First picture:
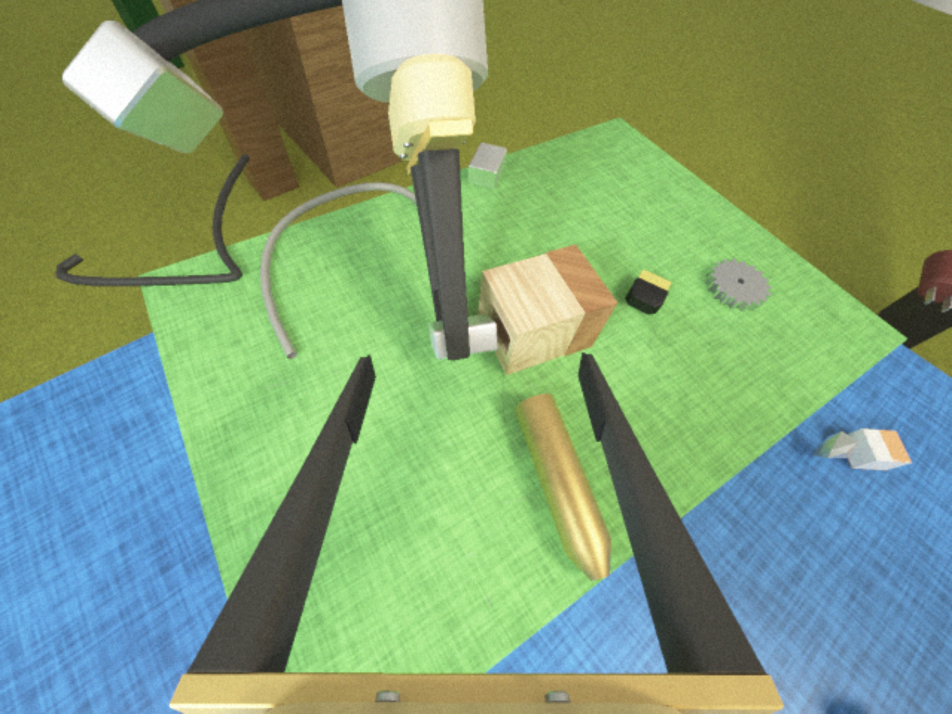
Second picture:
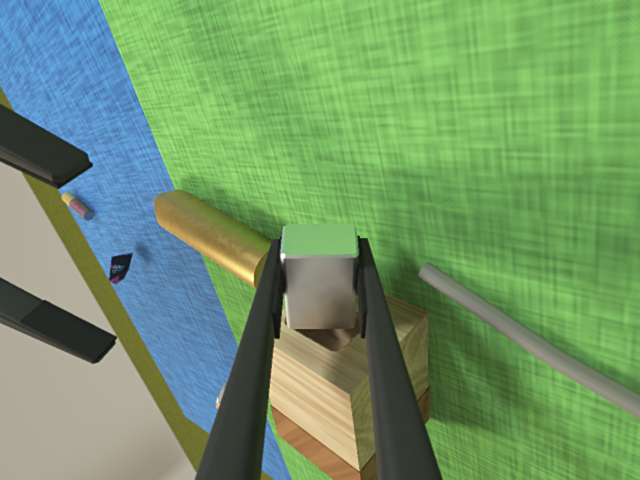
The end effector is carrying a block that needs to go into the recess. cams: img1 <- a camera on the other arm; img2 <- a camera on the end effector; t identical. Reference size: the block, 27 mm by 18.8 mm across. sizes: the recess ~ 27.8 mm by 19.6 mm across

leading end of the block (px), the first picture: (491, 331)
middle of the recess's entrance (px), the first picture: (498, 329)
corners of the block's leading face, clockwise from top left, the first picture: (485, 314), (496, 323), (498, 349), (488, 339)
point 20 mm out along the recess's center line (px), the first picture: (470, 338)
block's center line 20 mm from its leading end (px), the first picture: (461, 336)
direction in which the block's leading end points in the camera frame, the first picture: [0.97, -0.16, 0.19]
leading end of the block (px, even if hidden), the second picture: (321, 312)
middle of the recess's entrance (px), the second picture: (326, 320)
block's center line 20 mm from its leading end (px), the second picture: (320, 277)
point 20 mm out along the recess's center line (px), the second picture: (320, 283)
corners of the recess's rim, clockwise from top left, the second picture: (286, 321), (317, 296), (367, 320), (336, 349)
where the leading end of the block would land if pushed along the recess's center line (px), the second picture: (322, 321)
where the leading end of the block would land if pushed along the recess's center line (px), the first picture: (499, 329)
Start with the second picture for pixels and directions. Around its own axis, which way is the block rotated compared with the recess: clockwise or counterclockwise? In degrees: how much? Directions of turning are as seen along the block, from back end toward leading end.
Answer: 41 degrees counterclockwise
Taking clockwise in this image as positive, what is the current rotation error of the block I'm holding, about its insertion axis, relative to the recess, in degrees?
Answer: -41°
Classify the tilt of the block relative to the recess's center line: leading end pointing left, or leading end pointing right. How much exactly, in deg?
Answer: 5 degrees left
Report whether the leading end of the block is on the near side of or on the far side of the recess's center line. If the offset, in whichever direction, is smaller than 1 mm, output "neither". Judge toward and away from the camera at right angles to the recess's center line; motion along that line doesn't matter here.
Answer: neither
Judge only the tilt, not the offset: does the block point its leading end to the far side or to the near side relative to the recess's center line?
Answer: far side
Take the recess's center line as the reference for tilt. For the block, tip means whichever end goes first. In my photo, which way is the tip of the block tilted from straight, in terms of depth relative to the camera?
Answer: Away from the camera
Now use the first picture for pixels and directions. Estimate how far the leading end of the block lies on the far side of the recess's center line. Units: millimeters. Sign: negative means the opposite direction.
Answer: -1
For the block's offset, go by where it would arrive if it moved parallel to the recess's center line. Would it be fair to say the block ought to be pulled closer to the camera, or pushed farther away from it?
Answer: pushed
